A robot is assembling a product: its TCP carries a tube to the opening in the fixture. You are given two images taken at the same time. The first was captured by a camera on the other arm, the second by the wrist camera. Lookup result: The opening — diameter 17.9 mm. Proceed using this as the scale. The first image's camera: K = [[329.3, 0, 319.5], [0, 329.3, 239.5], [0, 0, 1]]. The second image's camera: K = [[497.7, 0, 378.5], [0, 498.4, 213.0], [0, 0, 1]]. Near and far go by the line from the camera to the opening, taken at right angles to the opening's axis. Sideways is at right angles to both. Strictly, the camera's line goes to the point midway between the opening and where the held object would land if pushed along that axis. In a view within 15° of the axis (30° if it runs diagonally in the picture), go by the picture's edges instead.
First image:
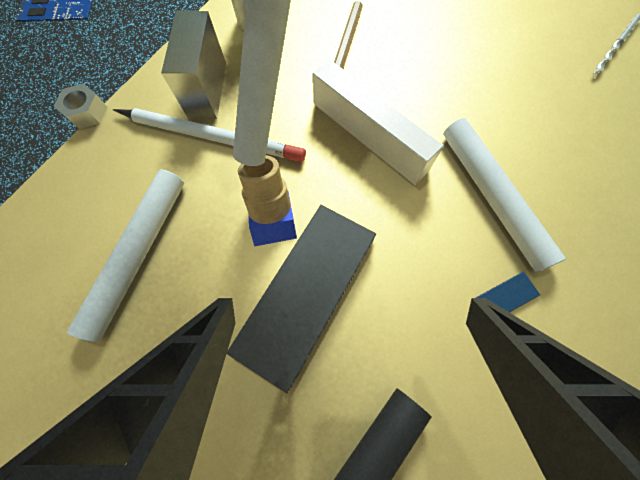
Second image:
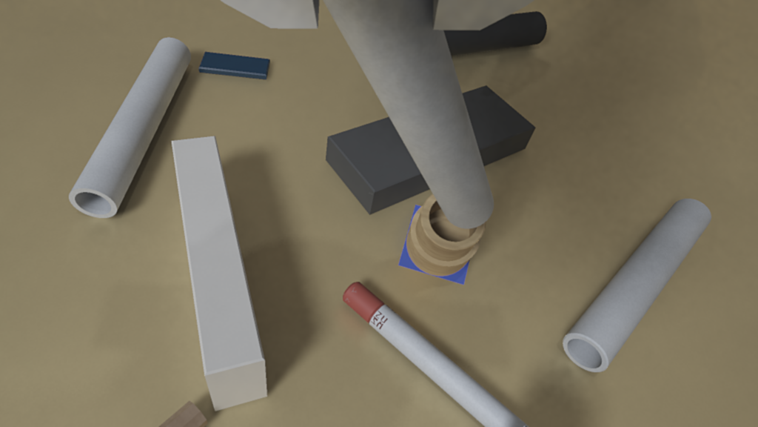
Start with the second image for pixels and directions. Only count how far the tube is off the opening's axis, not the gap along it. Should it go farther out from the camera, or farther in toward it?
Farther in toward the camera, 3 mm.
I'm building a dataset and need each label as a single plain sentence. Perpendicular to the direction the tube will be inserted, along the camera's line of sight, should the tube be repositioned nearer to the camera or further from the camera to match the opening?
It should be repositioned nearer to the camera.
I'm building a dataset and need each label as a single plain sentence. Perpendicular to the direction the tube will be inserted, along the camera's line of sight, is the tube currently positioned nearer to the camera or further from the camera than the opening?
It is positioned further from the camera.
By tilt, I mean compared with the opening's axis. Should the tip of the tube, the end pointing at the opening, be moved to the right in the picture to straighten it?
No
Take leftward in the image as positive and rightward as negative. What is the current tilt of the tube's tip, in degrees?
-19°
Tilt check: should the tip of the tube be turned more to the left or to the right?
left
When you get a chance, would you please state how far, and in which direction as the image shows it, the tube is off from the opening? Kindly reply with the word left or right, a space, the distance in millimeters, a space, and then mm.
right 2 mm
